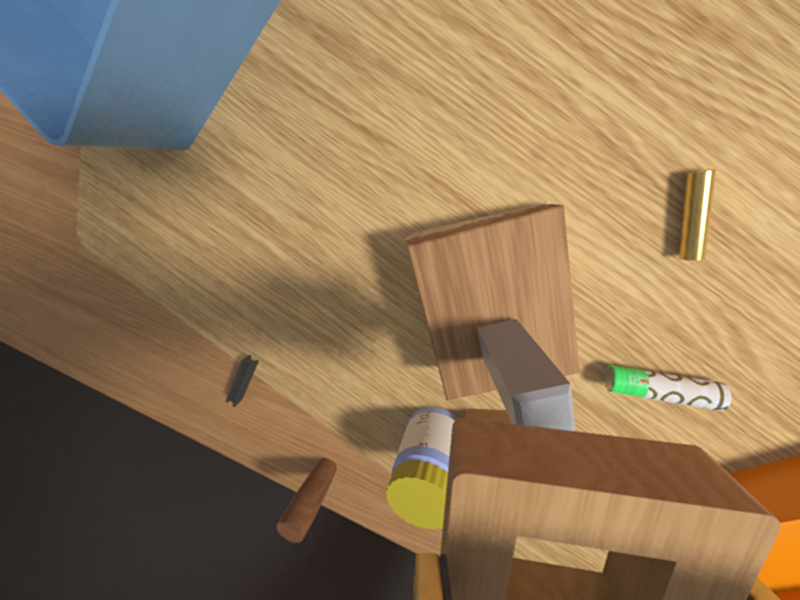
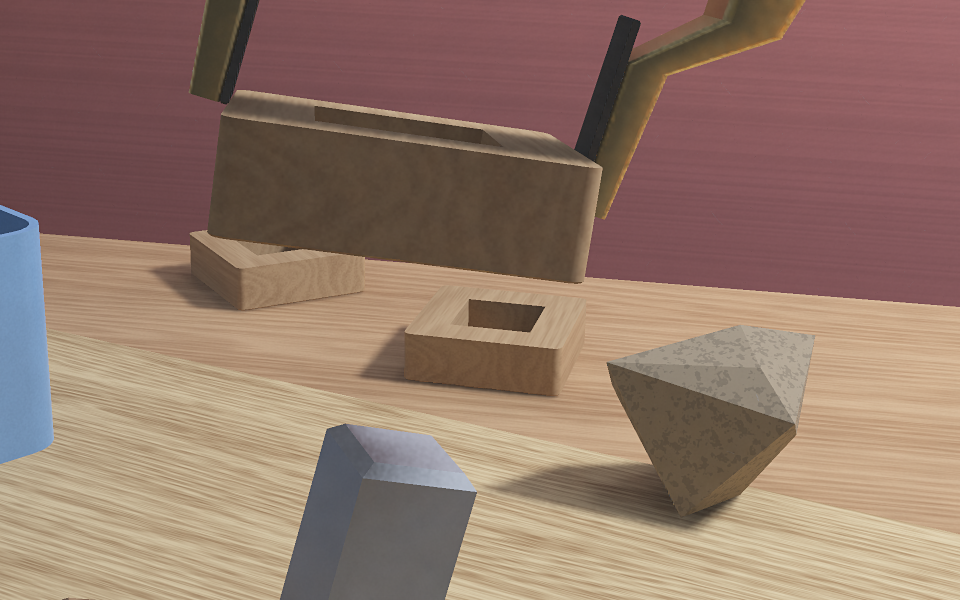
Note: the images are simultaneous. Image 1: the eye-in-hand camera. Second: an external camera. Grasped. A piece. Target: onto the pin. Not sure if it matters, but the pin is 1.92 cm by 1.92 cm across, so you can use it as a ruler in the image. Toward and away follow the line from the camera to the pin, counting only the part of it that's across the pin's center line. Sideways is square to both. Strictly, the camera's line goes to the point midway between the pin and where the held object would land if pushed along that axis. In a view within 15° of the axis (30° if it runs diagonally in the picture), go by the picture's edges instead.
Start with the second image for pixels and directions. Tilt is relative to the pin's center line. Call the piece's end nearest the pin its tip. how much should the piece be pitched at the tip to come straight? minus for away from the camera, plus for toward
-2°

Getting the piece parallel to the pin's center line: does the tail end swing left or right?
Right

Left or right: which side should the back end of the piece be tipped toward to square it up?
Right

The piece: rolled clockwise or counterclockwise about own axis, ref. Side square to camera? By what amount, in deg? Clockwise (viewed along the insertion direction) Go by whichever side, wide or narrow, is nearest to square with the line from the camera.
4° counterclockwise

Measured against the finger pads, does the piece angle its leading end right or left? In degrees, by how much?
9° right

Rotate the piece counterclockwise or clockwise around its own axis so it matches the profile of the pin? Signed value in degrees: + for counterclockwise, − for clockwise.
17

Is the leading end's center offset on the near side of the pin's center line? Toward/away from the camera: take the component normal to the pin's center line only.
Yes

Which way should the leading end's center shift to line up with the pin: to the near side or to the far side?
Far side

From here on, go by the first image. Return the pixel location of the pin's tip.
(546, 417)

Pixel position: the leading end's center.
(553, 521)

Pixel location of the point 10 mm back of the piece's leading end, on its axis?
(569, 567)

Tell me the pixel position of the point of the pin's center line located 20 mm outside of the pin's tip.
(576, 466)

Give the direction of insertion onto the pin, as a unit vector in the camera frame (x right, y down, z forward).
[0.02, -0.33, 0.94]

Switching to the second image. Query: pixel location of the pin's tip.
(403, 448)

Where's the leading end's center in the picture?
(389, 231)

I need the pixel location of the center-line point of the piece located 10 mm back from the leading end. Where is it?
(398, 165)

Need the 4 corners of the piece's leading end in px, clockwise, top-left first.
(226, 186), (532, 227), (586, 286), (205, 237)

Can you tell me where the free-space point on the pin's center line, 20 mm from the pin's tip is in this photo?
(438, 329)

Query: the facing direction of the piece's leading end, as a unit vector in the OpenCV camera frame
[-0.15, 0.97, 0.19]

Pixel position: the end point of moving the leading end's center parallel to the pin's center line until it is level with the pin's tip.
(332, 437)

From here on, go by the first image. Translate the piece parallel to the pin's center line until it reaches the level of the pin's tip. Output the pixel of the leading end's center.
(510, 423)
